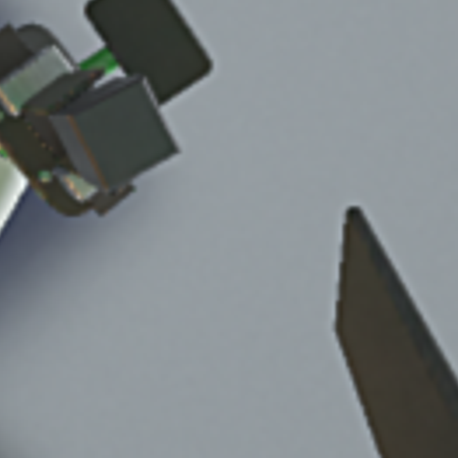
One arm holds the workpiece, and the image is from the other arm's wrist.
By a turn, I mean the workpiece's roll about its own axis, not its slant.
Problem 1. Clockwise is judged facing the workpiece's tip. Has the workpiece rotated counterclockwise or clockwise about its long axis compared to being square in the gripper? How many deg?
10 degrees clockwise
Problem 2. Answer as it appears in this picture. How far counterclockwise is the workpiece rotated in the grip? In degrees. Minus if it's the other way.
-10
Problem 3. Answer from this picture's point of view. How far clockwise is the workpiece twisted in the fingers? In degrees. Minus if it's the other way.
10
